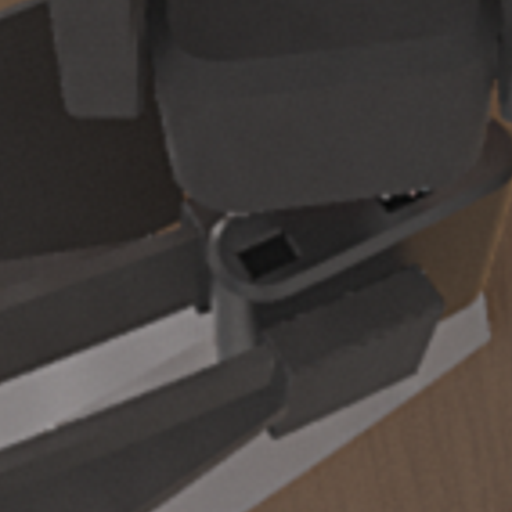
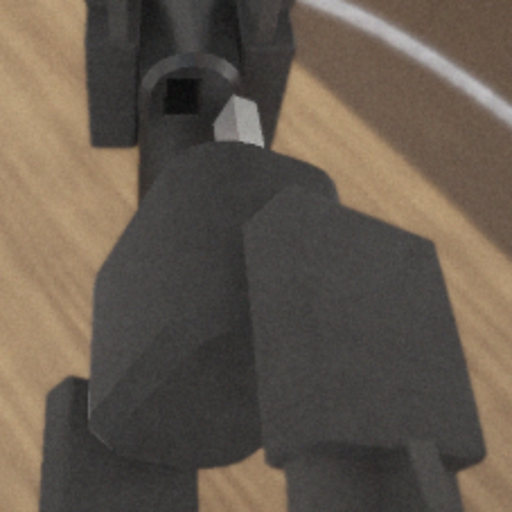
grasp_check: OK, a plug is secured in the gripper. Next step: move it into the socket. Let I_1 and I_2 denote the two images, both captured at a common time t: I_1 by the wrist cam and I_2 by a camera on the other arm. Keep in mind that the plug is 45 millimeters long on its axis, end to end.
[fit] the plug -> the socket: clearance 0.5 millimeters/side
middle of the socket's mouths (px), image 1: (336, 221)
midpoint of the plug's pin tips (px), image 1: (325, 193)
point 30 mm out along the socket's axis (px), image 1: (345, 90)
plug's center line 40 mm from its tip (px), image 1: (321, 9)
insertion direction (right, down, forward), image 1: [0.03, 0.64, 0.77]
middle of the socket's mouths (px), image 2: (178, 149)
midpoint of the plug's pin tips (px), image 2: (202, 159)
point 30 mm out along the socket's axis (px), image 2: (186, 305)
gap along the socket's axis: 1.9 mm
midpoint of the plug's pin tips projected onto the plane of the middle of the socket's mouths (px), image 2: (201, 151)
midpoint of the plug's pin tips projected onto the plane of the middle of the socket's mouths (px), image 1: (325, 200)
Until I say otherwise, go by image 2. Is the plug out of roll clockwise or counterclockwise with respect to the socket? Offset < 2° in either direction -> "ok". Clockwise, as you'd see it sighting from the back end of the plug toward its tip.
clockwise
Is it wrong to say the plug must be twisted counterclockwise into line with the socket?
No
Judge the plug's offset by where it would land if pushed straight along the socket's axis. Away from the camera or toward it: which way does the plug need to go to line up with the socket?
toward
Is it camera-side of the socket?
No.
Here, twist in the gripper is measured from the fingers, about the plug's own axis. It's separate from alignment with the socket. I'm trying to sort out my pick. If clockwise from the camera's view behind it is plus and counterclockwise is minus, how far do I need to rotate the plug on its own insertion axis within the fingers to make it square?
7°
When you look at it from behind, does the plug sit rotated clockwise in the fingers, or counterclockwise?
counterclockwise
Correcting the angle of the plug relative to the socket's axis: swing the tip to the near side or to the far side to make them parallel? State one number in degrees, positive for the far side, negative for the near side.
-3
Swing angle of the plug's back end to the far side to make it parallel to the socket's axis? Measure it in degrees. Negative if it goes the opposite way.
3
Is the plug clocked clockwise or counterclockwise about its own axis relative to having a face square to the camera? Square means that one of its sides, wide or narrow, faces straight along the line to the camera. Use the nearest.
clockwise
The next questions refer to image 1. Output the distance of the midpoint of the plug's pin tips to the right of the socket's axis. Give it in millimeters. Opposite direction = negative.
-1.7
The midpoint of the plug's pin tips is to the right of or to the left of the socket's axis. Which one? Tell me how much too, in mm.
left, 1.7 mm
